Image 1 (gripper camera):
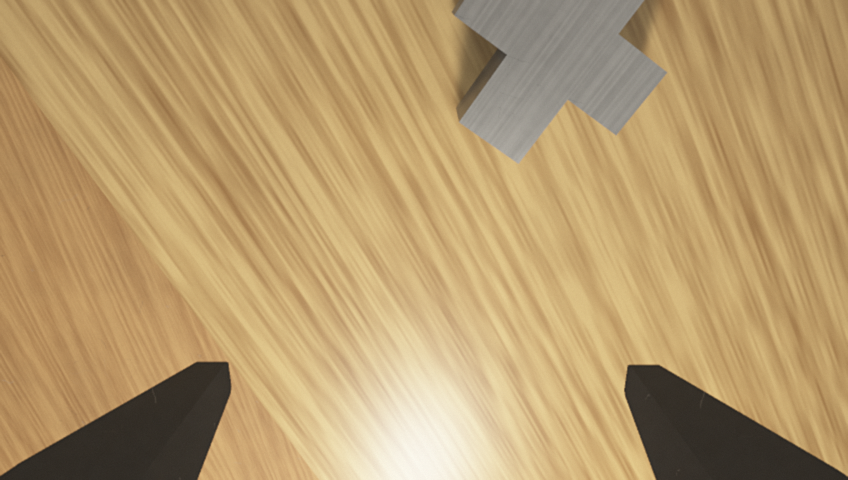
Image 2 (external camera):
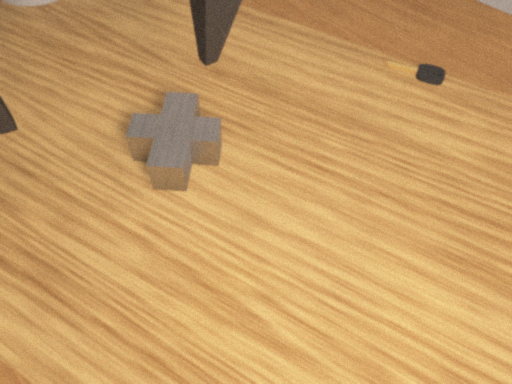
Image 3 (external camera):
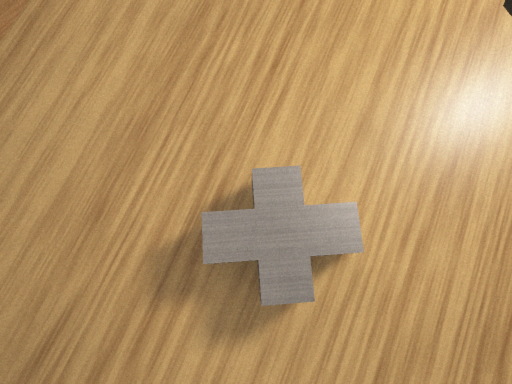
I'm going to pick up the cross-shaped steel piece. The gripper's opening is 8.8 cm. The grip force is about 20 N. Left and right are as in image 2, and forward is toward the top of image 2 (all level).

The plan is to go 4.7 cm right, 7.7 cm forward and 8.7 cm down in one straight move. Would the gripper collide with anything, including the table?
No.
